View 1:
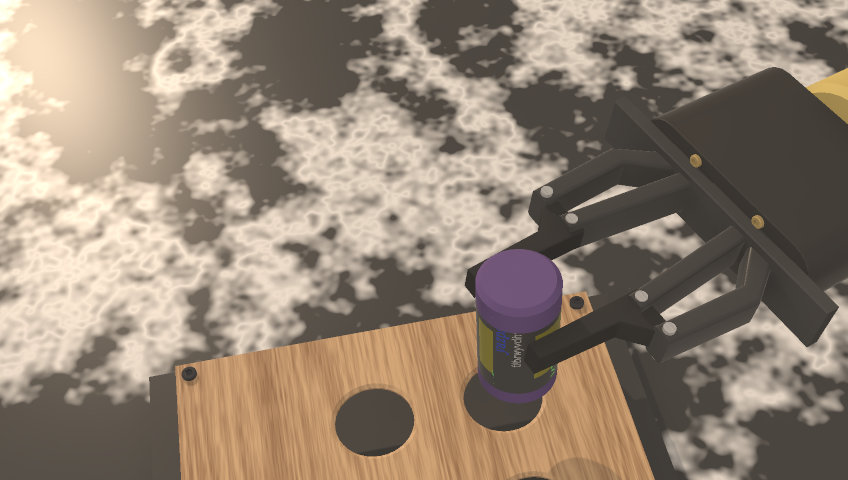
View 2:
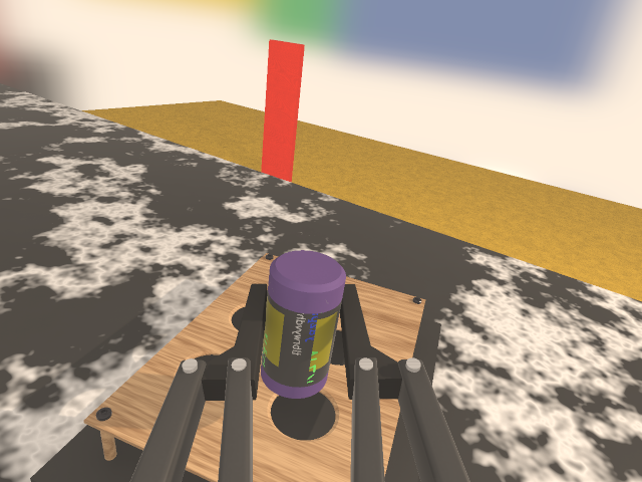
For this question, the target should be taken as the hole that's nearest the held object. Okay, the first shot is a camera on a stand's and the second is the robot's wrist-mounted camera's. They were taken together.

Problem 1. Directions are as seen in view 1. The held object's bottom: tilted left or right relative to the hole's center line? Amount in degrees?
0°

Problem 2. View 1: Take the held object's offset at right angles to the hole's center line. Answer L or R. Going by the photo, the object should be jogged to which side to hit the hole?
L

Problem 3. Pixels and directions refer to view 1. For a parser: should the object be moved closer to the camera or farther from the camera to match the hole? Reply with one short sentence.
It should be moved farther from the camera.

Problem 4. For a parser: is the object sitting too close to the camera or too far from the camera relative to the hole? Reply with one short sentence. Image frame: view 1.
It is too close to the camera.

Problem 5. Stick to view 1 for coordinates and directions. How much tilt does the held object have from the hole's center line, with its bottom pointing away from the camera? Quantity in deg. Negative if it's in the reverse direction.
0

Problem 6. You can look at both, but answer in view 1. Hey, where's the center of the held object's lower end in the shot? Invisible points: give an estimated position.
[517, 372]

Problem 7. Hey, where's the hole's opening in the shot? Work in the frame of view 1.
[502, 395]

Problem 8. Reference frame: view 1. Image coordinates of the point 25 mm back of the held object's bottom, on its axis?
[518, 332]

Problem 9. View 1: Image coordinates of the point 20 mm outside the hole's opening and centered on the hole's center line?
[503, 366]

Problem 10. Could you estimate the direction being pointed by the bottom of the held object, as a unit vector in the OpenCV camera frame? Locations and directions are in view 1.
[0.05, 0.66, 0.75]

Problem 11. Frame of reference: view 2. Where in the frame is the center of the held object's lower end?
[293, 375]

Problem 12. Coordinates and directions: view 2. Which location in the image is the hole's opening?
[303, 410]

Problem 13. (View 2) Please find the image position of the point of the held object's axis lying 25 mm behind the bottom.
[300, 330]

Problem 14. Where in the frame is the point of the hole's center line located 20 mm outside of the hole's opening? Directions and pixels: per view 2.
[308, 378]

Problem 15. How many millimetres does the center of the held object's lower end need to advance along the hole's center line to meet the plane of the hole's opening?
22.9 mm

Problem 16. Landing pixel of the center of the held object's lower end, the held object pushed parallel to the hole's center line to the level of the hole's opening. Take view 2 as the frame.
[289, 412]

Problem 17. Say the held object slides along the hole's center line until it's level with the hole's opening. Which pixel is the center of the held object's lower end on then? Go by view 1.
[516, 406]

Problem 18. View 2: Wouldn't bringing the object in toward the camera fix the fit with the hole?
No

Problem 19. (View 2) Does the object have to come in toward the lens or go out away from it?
out
